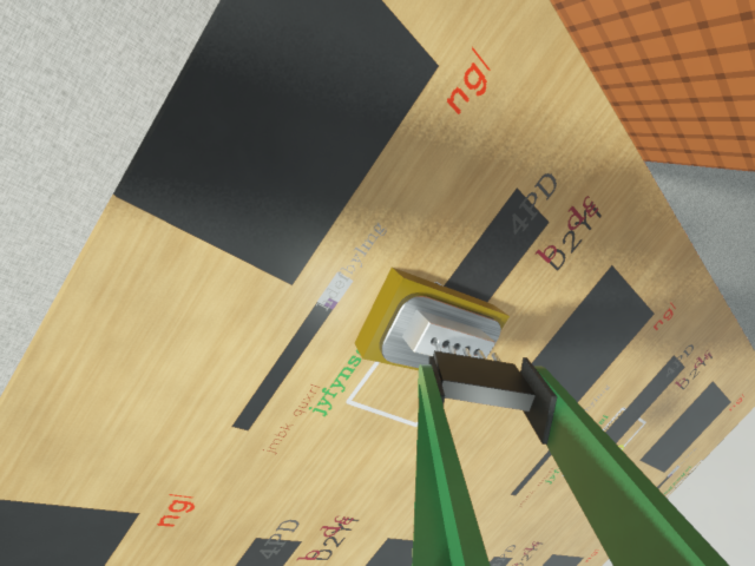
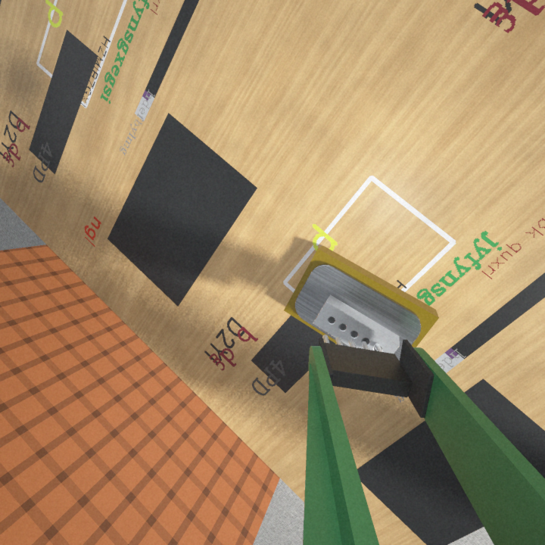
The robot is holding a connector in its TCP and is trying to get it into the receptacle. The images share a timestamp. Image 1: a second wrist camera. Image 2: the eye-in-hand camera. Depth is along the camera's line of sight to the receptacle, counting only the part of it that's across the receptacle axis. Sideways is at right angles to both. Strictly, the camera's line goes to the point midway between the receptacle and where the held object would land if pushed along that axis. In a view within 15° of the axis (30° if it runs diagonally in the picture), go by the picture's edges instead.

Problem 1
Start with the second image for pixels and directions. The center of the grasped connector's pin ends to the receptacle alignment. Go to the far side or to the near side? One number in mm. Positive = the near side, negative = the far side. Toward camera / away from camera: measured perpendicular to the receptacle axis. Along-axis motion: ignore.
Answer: 2.1
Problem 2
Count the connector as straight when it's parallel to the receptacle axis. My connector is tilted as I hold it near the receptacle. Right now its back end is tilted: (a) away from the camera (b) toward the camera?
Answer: a
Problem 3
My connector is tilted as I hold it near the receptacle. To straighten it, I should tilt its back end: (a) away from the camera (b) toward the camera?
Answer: b
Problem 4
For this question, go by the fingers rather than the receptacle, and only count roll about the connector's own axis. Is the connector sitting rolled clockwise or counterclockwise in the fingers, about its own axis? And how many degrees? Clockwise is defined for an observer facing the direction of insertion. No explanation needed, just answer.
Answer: Clockwise, 9.6 deg
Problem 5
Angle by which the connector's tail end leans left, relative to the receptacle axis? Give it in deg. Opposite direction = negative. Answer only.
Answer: -21.0
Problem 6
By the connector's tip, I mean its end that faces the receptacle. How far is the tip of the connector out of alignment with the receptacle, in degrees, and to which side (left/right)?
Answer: 21.0 degrees, left
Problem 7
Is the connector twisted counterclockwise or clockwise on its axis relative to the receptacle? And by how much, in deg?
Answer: Counterclockwise, 15.4 deg
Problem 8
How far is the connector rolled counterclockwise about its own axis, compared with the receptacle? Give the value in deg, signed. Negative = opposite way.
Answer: 15.4
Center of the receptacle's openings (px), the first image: [456, 346]
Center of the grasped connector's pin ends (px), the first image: [465, 350]
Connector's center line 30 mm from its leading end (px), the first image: [480, 383]
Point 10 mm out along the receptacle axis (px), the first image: [467, 357]
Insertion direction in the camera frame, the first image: [-0.34, -0.39, 0.85]
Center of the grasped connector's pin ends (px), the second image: [350, 341]
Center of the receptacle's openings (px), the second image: [354, 334]
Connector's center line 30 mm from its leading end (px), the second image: [364, 372]
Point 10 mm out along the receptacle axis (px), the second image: [352, 341]
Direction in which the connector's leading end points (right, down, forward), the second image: [0.00, -0.32, 0.95]
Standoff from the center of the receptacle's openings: 6.5 mm
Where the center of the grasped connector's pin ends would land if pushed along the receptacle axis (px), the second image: [352, 337]
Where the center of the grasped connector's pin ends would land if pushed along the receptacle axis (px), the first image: [458, 343]
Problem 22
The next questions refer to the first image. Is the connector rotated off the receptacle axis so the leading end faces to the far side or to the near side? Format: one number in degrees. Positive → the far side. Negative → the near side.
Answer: 18.1
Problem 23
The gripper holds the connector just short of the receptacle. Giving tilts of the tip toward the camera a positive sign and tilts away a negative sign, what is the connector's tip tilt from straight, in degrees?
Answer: -18.1°
